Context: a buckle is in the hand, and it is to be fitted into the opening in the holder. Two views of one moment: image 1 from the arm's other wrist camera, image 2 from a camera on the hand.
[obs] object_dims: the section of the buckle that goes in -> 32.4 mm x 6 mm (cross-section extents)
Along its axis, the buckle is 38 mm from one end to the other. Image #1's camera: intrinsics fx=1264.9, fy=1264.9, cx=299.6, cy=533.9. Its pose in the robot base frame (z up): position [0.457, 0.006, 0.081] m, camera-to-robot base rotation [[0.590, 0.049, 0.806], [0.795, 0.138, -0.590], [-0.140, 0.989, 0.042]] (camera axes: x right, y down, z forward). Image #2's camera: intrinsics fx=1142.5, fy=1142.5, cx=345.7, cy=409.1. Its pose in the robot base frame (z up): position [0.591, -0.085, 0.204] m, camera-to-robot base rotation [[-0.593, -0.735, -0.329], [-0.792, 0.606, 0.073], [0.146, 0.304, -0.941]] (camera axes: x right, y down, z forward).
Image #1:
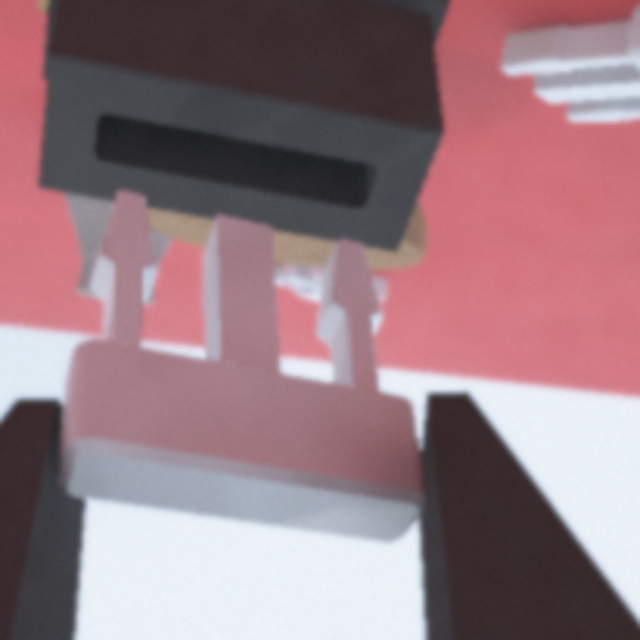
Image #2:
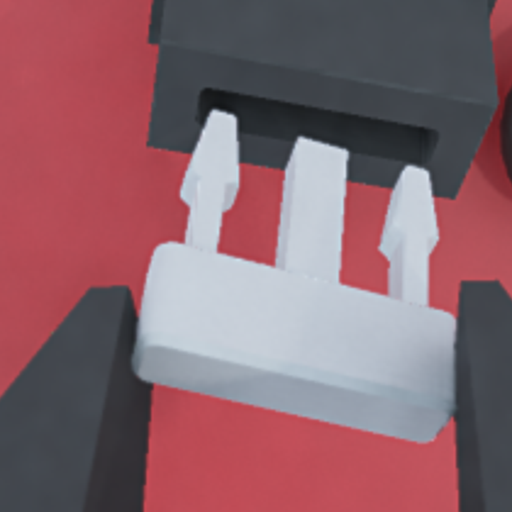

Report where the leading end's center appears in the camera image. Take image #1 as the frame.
(237, 237)
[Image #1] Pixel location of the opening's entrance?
(236, 162)
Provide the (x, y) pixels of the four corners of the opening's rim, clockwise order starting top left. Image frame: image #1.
(98, 111), (380, 166), (365, 210), (92, 159)
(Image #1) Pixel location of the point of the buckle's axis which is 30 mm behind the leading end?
(244, 439)
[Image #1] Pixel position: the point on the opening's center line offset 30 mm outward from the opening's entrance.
(230, 348)
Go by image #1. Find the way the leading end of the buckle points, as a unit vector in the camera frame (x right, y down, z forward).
[-0.05, -0.82, 0.57]
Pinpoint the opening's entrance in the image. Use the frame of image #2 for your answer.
(318, 127)
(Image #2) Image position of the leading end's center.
(316, 157)
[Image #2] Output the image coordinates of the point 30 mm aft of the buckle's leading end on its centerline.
(300, 340)
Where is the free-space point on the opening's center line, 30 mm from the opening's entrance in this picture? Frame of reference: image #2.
(315, 298)
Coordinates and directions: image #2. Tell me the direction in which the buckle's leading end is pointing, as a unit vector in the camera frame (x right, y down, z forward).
[0.05, -0.82, 0.57]
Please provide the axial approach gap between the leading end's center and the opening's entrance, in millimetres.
9.2 mm
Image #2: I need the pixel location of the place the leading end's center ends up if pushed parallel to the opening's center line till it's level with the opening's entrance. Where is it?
(317, 109)
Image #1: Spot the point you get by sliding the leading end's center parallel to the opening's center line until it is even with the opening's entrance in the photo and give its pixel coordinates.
(239, 185)
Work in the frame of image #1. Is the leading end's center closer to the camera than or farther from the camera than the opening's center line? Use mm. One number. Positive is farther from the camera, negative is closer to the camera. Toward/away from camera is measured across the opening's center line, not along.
3.2
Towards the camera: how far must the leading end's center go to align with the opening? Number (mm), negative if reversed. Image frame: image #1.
3.2
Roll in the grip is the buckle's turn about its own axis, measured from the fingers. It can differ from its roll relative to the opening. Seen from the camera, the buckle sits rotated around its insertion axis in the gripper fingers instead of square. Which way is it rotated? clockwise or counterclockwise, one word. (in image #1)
clockwise
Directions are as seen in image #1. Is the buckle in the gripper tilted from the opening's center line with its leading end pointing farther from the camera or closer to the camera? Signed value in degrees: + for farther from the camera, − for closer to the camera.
-1
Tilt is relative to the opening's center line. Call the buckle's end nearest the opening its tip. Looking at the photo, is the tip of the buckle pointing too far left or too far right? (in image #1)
It's pointing too far left.
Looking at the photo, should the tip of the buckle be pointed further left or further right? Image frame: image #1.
It should be pointed further right.
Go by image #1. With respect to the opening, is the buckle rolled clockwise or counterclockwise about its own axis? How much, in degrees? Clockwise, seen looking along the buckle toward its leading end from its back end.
clockwise, 5°
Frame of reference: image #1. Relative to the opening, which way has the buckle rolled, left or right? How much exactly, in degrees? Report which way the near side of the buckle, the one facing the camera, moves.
right, 5°
